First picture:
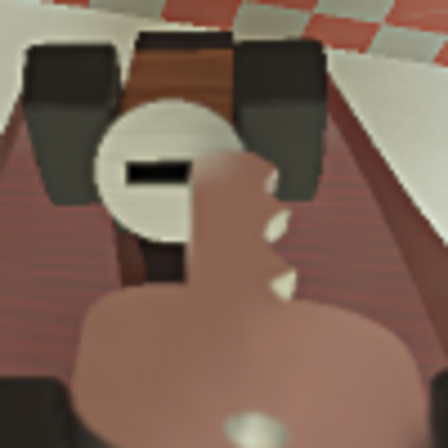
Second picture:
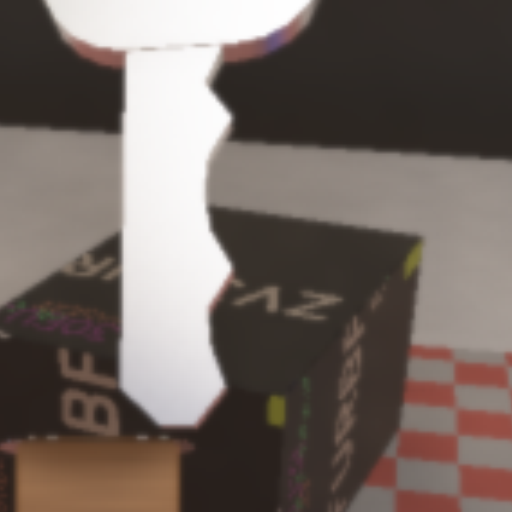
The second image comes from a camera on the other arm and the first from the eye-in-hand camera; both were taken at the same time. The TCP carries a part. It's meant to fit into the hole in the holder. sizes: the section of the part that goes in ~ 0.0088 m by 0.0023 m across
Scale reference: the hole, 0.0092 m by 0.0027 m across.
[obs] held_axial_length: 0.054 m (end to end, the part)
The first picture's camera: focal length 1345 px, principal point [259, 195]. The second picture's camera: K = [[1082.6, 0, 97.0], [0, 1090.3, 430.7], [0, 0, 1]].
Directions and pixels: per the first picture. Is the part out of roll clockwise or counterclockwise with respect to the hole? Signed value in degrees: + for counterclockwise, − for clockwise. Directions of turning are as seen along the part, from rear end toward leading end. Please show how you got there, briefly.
Across its leading end, its midline runs from [223, 160] to [250, 164]
Matched to the hole, that would run from [223, 162] to [250, 161]
So it's rolled about 10° clockwise
=> -10

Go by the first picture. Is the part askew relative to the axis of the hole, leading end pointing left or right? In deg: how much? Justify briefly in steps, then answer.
Leading end at [236, 162]
30 mm back along its center line: [244, 309]
If it were straight, that would be at [237, 309]
The difference has a component of 7.5 px right
At about 13.36 px/mm, that's 7.5 / 13.36 = 0.6 mm
Its rear end leans asin(0.6 / 30) = 1° that way, so its leading end points left
=> 1° left

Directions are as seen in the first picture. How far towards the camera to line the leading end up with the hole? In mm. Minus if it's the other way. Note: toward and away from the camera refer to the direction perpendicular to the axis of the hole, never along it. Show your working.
The first picture: leading end at [236, 162], hole at [172, 172]
The second picture: leading end at [178, 427], hole at [97, 448]
Let g be the gap along the axis, d the offset away from the first picture's camera, and s the offset to the right in the first picture
s ≈ 6.1 mm
In the first picture it looks -1.7 mm out along the axis: 0.38 g + 0.92 d - 0.06 s = -1.7
In the second picture it looks 1.6 mm out along the axis: 0.99 g + 0.12 d + 0.01 s = 1.6
Solving: g = 1.8 mm, d = -2.2 mm
=> -2.2

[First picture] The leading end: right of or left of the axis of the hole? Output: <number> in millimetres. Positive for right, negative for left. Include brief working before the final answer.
Leading end at [236, 162], hole at [172, 172]
Gap along the axis ≈ 1.9 mm
Pushed straight in, it lands at [236, 155]
Its miss has a component of 63.4 px right
Scale that way ≈ 10.34 px/mm
Offset = 63.4 / 10.34 = 6.1 mm
=> 6.1

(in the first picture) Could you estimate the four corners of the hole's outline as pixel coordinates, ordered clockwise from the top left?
[124, 160], [219, 158], [220, 184], [125, 186]

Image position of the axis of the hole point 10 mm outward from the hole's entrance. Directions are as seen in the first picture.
[167, 214]

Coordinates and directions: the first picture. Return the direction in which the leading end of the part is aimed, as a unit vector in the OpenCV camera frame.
[-0.04, -0.39, 0.92]

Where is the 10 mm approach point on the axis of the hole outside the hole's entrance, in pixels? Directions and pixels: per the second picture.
[97, 319]

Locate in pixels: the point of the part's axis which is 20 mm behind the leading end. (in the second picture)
[180, 179]

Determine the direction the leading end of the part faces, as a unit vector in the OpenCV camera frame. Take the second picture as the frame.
[-0.02, 0.99, -0.13]

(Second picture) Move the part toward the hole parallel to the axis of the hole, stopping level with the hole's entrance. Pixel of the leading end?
[178, 450]
